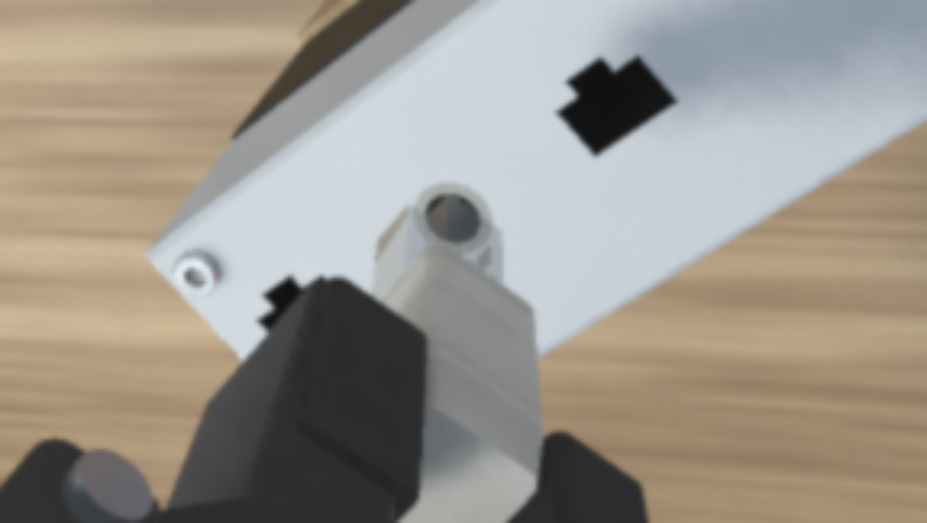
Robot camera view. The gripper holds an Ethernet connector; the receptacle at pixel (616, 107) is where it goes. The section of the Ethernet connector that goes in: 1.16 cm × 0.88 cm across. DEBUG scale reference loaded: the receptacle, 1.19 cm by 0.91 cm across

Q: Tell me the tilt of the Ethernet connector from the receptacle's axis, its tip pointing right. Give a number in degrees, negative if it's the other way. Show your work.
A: Tip at (438, 252)
30 mm back along its center line: (430, 429)
If it were straight, that would be at (344, 444)
The difference has a component of 73.4 px right
At about 12.45 px/mm, that's 73.4 / 12.45 = 5.9 mm
Its back end leans asin(5.9 / 30) = 11° that way, so its tip points left
=> -11

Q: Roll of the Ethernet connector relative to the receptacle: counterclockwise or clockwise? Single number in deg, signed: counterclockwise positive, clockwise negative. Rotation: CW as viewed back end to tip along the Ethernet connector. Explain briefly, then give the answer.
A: Across its tip, its midline runs from (402, 226) to (473, 277)
Matched to the receptacle, that would run from (407, 221) to (468, 282)
So it's rolled about 10° counterclockwise
=> 10

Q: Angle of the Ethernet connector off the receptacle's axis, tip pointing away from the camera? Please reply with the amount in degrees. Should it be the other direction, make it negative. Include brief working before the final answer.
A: Tip at (438, 252)
30 mm back along its center line: (430, 429)
If it were straight, that would be at (344, 444)
The difference has a component of 41.3 px closer to the camera
At about 9.64 px/mm, that's 41.3 / 9.64 = 4.3 mm
Its back end leans asin(4.3 / 30) = 8° that way, so its tip points farther from the camera
=> 8

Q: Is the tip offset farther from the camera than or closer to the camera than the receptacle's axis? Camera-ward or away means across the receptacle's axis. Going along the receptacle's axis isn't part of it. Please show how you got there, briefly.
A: Tip at (438, 252), receptacle at (616, 107)
Gap along the axis ≈ 26.5 mm
Pushed straight in, it lands at (498, 127)
Its miss has a component of 65.0 px farther from the camera
Scale that way ≈ 7.98 px/mm
Offset = 65.0 / 7.98 = 8.1 mm
=> farther

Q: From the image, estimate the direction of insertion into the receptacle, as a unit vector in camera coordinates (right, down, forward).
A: [0.24, -0.39, 0.89]

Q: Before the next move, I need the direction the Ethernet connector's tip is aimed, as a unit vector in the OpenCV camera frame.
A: [0.01, -0.34, 0.94]
